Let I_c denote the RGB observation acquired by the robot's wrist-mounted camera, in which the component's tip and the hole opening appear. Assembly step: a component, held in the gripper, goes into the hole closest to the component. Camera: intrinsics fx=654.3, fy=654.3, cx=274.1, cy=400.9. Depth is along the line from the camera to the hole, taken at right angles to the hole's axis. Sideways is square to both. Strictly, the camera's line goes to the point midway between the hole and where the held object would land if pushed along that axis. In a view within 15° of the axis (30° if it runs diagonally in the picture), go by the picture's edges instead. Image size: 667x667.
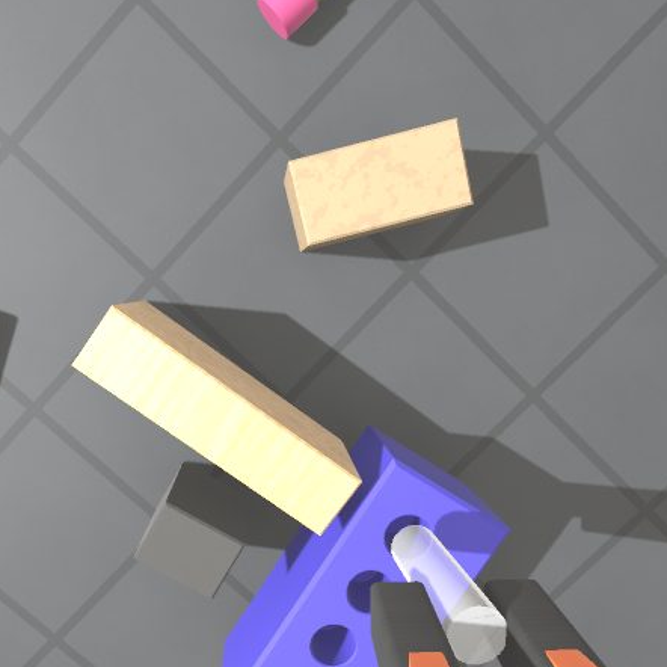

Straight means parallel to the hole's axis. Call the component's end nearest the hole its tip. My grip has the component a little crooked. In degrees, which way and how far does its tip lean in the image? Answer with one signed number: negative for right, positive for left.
3°

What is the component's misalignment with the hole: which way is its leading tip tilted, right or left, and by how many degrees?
Left, 3 degrees

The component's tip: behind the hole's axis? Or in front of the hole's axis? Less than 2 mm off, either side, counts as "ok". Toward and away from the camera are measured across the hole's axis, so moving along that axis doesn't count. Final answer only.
In front

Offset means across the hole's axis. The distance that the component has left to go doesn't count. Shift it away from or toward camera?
Away

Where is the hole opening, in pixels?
(408, 537)

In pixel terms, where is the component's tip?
(413, 545)

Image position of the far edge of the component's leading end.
(422, 562)

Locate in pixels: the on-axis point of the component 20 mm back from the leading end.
(442, 586)

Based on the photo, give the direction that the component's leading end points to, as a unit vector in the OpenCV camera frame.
[-0.06, -0.16, 0.99]

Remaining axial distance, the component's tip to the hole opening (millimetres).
12.1 mm

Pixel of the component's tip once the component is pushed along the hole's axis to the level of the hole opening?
(401, 525)
